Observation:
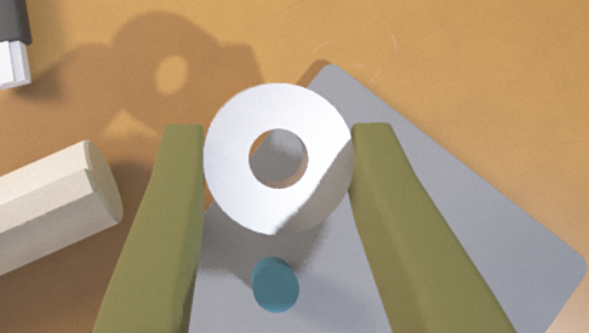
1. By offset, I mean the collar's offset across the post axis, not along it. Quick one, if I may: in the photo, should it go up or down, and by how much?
Down, 38.4 mm

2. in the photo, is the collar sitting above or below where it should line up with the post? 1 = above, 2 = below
1

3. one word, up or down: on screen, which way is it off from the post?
up

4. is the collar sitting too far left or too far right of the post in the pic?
too far left

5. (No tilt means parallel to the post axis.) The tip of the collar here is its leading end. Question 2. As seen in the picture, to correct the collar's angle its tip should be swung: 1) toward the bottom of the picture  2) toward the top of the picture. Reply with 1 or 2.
1

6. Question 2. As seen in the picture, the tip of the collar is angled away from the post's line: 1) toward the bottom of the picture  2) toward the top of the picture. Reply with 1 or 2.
2
